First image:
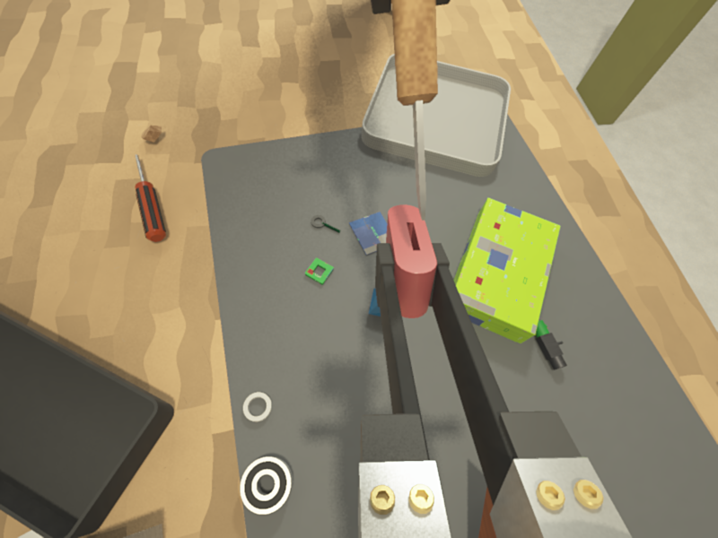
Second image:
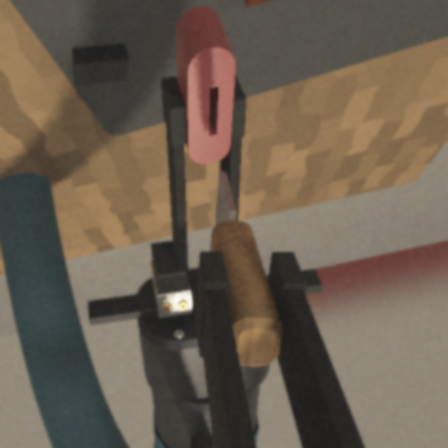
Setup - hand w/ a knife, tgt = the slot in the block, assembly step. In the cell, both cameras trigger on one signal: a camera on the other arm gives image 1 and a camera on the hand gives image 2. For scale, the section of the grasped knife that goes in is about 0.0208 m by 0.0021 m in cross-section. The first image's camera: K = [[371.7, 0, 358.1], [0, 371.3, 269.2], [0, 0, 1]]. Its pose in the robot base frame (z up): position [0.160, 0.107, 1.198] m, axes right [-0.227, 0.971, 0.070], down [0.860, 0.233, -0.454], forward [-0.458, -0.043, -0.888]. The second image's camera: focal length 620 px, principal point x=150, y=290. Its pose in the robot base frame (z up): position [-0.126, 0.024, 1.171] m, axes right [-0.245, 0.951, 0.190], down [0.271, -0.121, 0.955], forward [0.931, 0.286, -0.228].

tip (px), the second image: x=218, y=190
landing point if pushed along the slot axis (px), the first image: x=415, y=262
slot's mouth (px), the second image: x=213, y=112
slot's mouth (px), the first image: x=413, y=235
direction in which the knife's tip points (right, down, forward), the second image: [-0.01, -0.55, 0.84]
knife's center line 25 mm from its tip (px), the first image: x=418, y=144
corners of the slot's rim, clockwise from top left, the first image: x=406, y=222, x=413, y=222, x=420, y=250, x=413, y=250
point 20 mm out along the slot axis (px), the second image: x=224, y=148
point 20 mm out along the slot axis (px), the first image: x=418, y=195
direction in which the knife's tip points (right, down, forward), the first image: [0.10, 0.94, 0.33]
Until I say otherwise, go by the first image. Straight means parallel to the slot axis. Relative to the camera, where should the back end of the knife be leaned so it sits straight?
Toward the camera
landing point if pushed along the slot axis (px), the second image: x=207, y=151
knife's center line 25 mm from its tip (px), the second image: x=226, y=221
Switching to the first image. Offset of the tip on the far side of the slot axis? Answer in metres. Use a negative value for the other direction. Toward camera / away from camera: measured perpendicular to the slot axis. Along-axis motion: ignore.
-0.0186
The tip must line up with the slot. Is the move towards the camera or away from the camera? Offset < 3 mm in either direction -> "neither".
away
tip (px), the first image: x=421, y=215
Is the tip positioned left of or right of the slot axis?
right
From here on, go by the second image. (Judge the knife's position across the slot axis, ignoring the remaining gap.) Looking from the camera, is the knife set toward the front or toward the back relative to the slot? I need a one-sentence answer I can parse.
It is set toward the back.
